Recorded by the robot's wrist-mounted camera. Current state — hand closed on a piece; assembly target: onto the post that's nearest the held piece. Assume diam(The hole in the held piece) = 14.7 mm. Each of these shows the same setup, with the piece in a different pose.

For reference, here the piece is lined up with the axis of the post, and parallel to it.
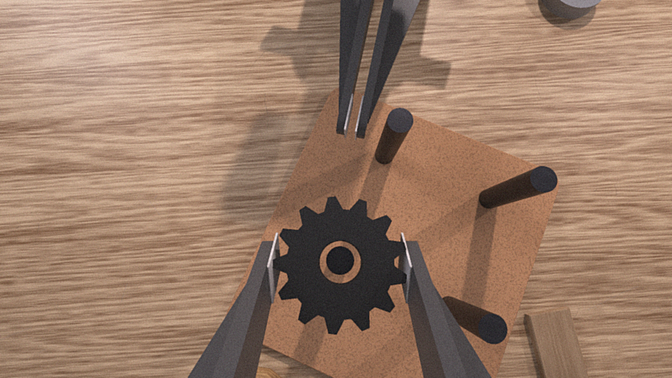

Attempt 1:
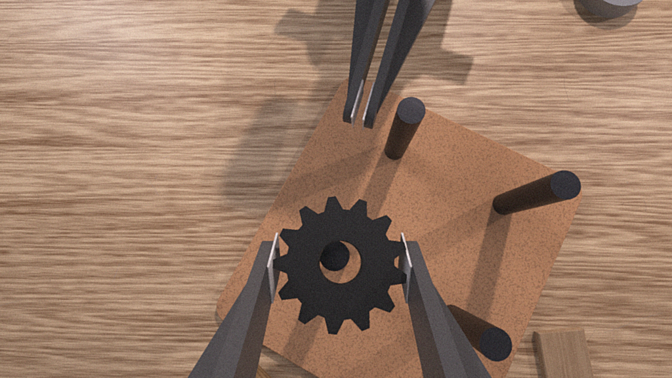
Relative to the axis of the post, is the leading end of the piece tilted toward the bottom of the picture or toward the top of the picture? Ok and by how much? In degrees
0.1 degrees up
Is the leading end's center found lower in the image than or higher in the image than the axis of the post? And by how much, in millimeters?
2.1 mm lower
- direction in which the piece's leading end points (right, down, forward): [0.00, 0.18, 0.98]

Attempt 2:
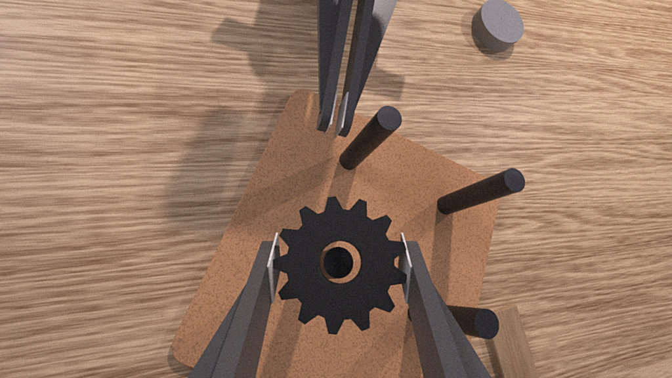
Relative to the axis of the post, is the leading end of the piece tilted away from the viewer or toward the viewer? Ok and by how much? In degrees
16.9 degrees away
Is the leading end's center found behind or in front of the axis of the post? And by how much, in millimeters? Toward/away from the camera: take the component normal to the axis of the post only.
2.2 mm in front
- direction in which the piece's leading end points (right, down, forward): [0.00, 0.18, 0.98]
